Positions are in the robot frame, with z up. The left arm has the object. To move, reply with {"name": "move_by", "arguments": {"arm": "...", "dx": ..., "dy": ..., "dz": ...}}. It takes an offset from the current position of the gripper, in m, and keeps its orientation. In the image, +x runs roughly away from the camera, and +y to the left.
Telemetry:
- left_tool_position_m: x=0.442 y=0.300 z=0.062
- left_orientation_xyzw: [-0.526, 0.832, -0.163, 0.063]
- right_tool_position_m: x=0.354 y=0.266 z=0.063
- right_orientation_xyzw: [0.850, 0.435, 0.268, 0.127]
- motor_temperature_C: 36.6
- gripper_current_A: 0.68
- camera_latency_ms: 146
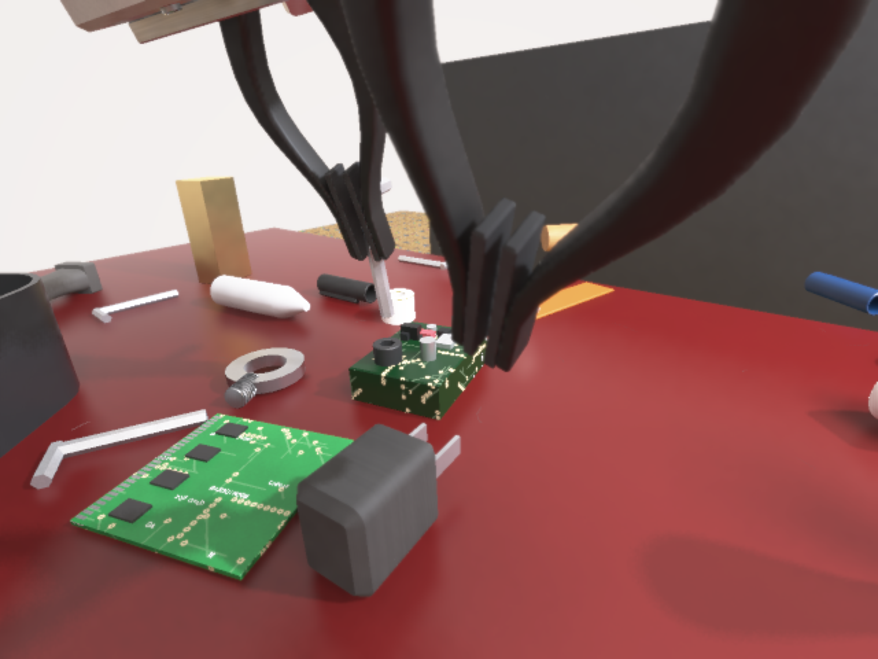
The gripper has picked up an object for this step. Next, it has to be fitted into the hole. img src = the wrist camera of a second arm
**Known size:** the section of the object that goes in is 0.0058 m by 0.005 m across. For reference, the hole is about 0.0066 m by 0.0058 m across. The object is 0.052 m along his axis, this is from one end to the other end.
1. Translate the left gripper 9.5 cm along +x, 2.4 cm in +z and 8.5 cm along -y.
{"name": "move_by", "arguments": {"arm": "left", "dx": 0.095, "dy": -0.085, "dz": 0.024}}
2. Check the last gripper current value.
0.68 A
